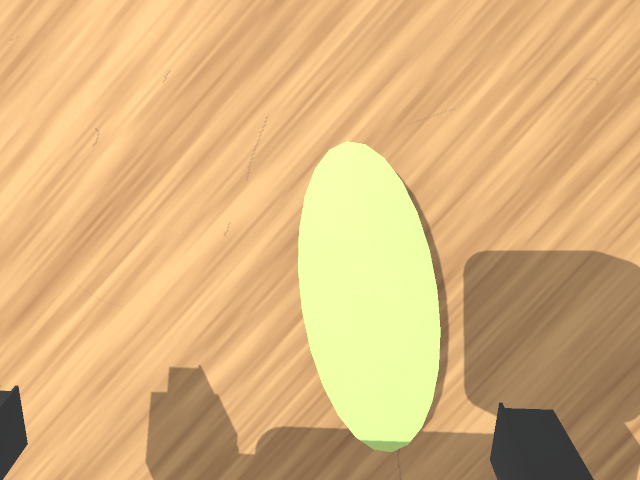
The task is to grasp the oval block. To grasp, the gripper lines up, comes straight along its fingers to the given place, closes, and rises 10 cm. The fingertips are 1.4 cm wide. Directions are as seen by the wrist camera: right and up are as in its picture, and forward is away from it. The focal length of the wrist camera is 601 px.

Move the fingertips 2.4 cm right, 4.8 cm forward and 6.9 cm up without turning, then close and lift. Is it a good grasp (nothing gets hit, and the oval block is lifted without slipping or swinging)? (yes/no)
no
